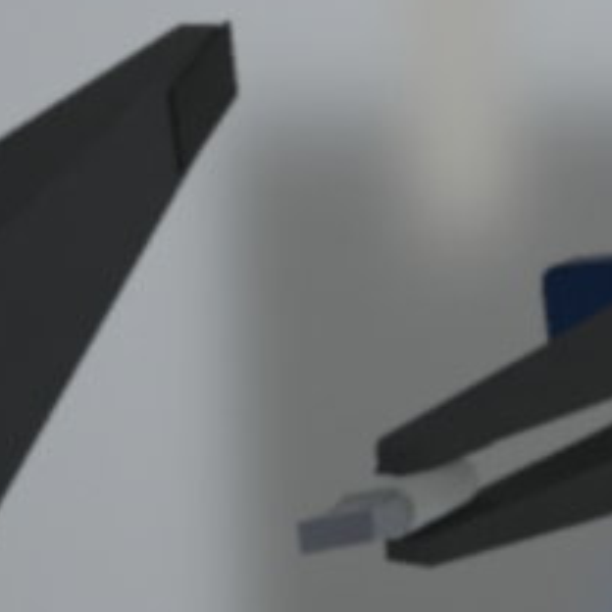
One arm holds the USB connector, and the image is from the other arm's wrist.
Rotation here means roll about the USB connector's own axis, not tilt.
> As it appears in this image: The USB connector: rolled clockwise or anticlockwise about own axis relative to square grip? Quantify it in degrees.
Anticlockwise, 7°
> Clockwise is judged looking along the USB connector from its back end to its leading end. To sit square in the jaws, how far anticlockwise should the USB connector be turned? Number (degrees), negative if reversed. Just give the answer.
7
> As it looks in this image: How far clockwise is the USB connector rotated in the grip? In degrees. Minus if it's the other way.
-7
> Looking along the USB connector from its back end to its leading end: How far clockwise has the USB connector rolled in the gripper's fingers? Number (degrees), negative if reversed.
7
